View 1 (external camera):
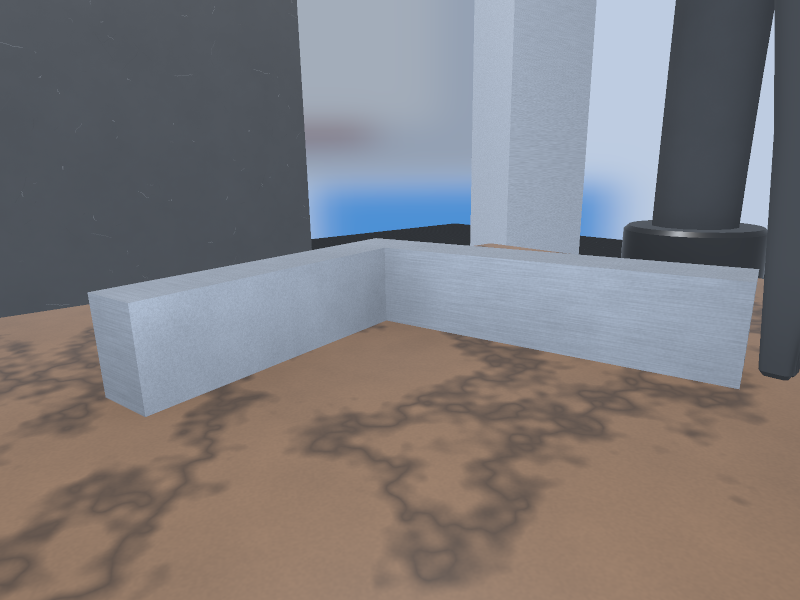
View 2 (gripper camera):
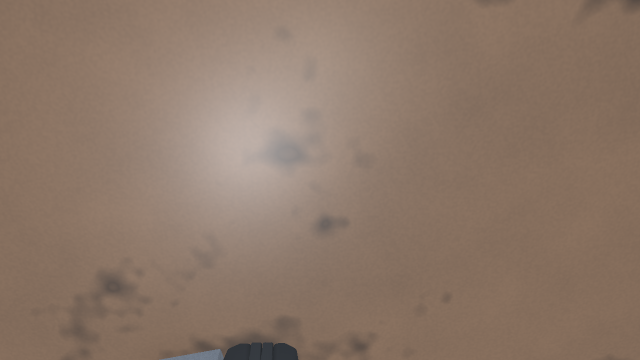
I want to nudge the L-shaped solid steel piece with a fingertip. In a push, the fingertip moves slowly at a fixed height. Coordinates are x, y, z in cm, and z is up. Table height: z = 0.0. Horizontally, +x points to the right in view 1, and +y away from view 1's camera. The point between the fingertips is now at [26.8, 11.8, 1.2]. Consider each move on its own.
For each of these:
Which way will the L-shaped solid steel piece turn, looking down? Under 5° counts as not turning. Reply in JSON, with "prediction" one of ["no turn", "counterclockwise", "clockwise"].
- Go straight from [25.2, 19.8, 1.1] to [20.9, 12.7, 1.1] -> {"prediction": "clockwise"}
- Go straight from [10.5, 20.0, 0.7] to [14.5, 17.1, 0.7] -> {"prediction": "counterclockwise"}
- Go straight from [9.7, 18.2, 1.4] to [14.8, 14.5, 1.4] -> {"prediction": "counterclockwise"}
